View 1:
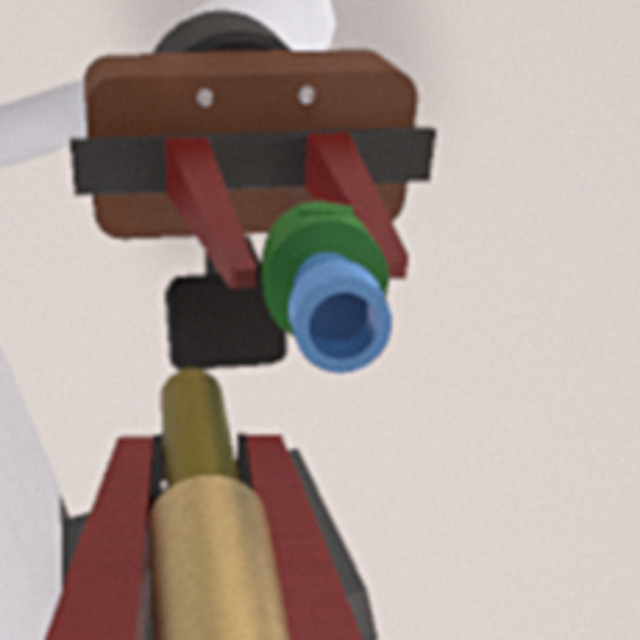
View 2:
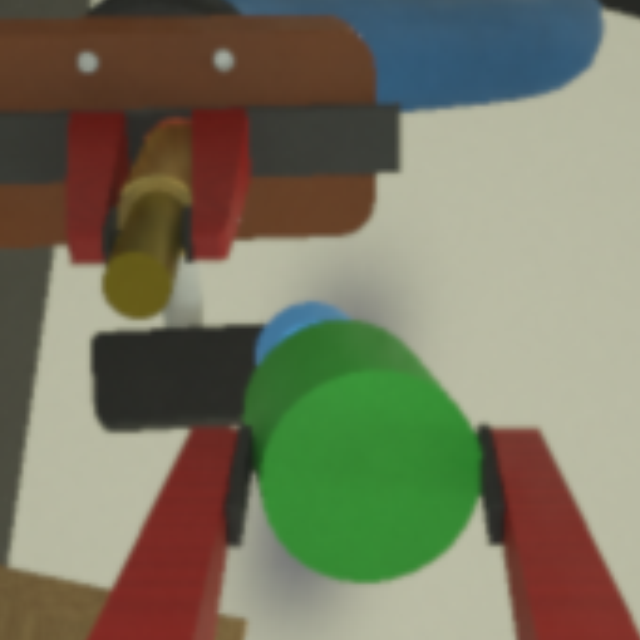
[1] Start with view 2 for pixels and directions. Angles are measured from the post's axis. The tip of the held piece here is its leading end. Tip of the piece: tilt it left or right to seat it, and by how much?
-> Right by 4°
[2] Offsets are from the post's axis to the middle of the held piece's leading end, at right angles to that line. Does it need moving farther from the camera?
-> No.
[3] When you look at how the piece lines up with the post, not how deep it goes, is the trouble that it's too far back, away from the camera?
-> Yes
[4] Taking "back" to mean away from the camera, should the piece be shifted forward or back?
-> forward
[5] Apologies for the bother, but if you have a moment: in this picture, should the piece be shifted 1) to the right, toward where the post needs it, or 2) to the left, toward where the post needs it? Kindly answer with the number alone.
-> 2
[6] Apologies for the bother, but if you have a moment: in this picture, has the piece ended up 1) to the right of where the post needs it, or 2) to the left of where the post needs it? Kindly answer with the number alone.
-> 1
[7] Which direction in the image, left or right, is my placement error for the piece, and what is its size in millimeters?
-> Right, 32 mm
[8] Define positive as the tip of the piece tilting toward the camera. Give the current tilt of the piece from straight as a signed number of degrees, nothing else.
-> -8
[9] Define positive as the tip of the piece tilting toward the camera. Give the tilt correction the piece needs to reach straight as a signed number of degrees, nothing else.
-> 8
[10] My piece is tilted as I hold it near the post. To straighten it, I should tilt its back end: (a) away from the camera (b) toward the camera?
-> a
